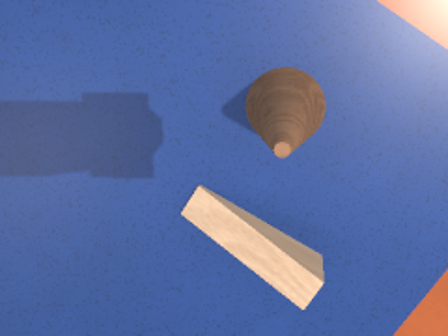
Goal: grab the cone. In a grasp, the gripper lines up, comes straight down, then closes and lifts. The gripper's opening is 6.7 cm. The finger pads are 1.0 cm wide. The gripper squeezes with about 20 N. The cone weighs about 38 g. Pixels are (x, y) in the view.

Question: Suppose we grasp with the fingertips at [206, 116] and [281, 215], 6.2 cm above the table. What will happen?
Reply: The fingers miss it, and close on air.
